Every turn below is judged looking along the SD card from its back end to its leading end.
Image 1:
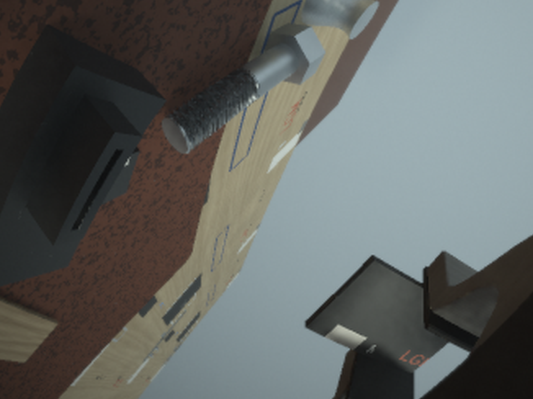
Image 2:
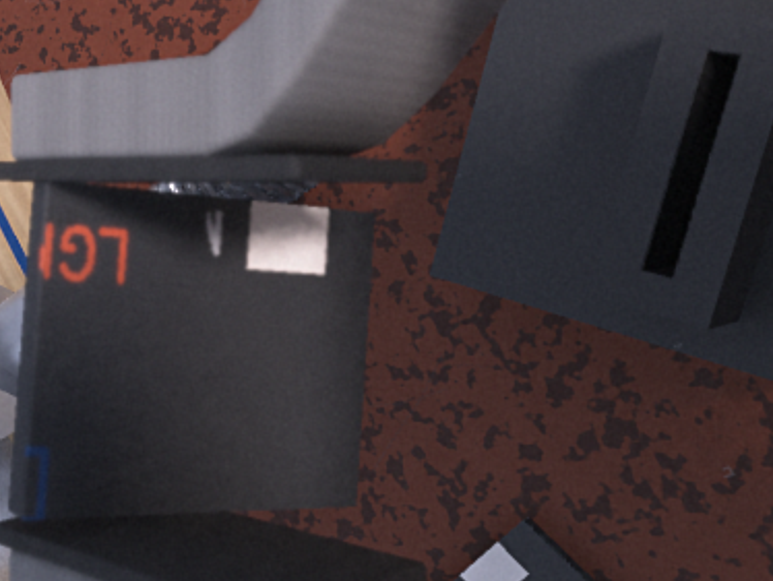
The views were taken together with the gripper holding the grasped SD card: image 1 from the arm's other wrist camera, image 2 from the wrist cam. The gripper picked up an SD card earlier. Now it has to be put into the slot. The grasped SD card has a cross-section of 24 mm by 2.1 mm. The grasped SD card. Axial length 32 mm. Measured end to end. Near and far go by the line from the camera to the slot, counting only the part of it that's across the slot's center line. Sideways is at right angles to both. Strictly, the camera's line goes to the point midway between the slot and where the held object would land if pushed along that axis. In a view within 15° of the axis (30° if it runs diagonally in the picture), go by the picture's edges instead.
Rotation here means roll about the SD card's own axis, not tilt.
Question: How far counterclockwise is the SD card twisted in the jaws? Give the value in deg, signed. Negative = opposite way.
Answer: -1
